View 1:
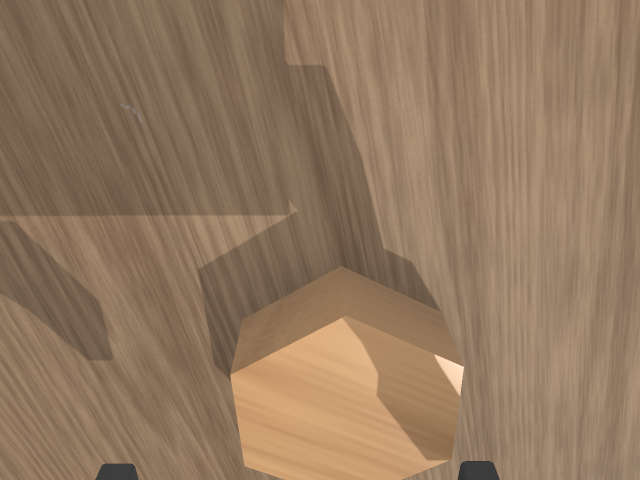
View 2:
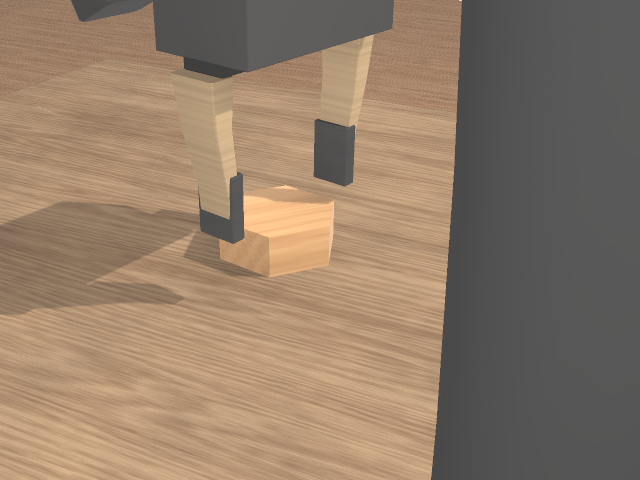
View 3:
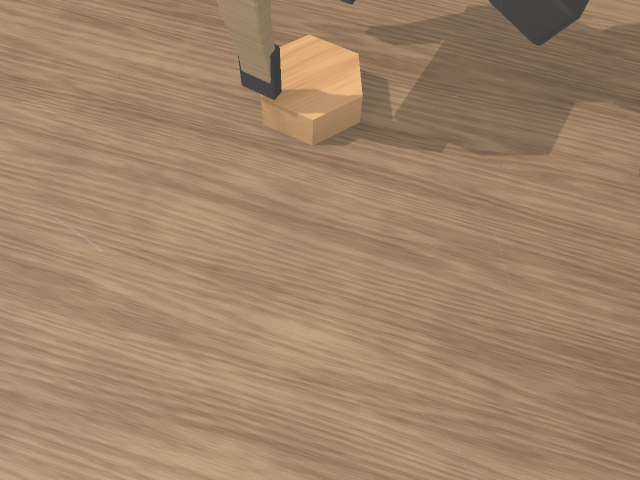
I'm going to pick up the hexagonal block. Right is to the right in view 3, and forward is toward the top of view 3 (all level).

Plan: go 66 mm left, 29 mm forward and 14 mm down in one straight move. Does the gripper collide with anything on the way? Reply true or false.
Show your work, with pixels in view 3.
Path of the gripper's tip: (302, 39) to (200, 21)
Height above the table: 35 mm to 21 mm
Nothing is in the way.
Answer: false
